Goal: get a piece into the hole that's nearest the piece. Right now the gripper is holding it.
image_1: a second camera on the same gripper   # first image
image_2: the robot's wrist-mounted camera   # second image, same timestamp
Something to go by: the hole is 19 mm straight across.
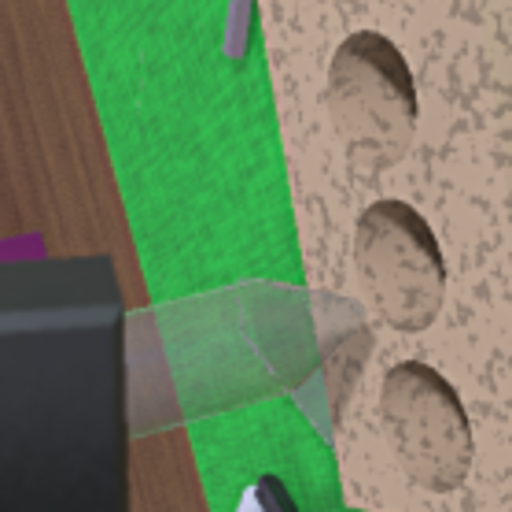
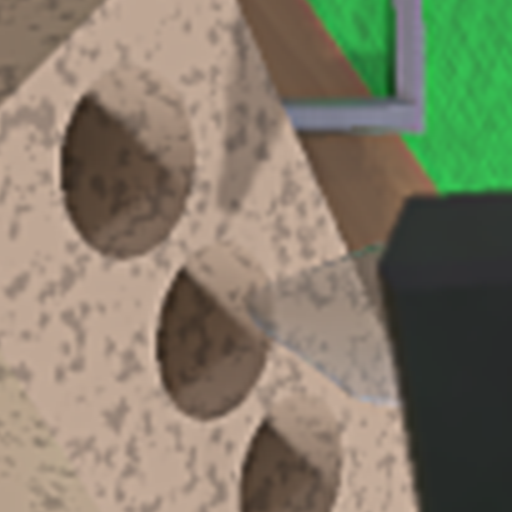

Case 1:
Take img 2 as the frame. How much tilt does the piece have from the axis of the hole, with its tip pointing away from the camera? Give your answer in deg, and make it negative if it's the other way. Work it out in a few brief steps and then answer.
Tip at [260, 306]
10 mm back along its center line: [342, 317]
If it were straight, that would be at [342, 317]
The difference has a component of 0.0 px farther from the camera
At about 5.87 px/mm, that's 0.0 / 5.87 = 0.0 mm
Its rear end leans asin(0.0 / 10) = 0° that way
Answer: 0
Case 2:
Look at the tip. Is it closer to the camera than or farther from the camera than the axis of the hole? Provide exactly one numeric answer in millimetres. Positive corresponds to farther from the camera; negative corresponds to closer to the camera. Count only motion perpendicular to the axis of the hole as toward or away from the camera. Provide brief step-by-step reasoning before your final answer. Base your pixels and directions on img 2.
Img 2: tip at [260, 306], hole at [217, 331]
Img 1: tip at [357, 312], hole at [397, 266]
Let g be the gap along the axis, d the offset away from img 2's camera, and s the offset downward in img 2
s ≈ -3.2 mm
In img 2 it looks 3.8 mm out along the axis: 0.78 g + 0.62 d + 0.01 s = 3.8
In img 1 it looks 4.8 mm across the axis (down is positive): -0.84 d - 0.54 s = 4.8
Solving: g = 7.8 mm, d = -3.7 mm
Answer: -3.7
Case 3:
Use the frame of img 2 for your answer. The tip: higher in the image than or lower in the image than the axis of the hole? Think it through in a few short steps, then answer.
Tip at [260, 306], hole at [217, 331]
Gap along the axis ≈ 7.8 mm
Pushed straight in, it lands at [199, 297]
Its miss has a component of 30.5 px up in the image
Scale that way ≈ 9.63 px/mm
Offset = 30.5 / 9.63 = 3.2 mm
Answer: Higher
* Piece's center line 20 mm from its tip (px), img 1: [233, 346]
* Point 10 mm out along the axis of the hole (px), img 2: [295, 342]
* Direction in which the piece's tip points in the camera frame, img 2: [-0.91, -0.10, 0.40]
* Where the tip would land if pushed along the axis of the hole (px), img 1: [403, 300]
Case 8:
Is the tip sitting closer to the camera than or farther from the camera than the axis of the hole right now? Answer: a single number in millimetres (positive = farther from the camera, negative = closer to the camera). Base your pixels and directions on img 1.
+0.8
